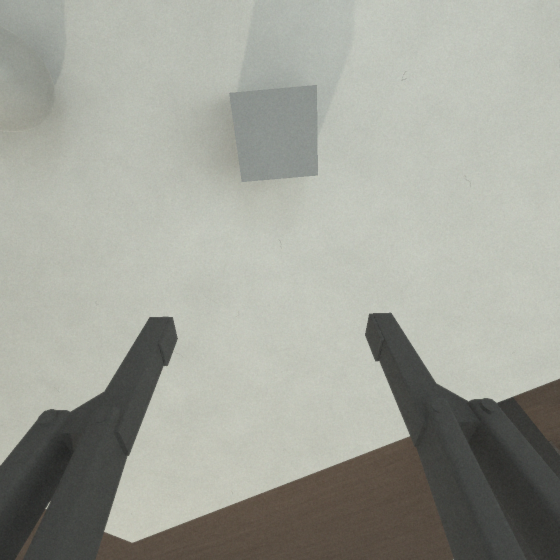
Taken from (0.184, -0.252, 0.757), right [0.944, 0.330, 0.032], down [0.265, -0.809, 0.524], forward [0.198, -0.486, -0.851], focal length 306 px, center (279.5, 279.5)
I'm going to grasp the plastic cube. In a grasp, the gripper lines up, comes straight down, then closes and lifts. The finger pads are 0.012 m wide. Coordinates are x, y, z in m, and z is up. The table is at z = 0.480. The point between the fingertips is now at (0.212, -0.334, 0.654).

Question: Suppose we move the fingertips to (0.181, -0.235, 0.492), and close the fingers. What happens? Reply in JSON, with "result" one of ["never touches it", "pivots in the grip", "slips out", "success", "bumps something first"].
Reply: {"result": "never touches it"}

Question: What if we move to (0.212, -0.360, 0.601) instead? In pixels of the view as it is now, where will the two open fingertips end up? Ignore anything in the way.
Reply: (191, 301) and (324, 299)

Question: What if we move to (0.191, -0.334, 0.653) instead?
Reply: (124, 314) and (321, 311)
